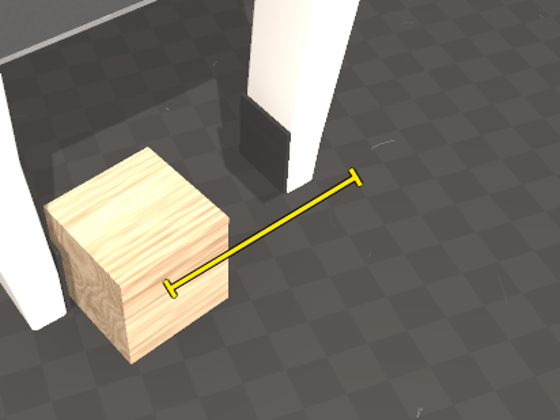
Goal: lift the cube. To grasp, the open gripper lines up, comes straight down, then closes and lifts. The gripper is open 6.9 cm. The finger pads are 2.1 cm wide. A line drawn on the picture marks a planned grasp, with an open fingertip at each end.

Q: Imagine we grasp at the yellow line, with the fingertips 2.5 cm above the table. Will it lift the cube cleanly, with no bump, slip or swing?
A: No
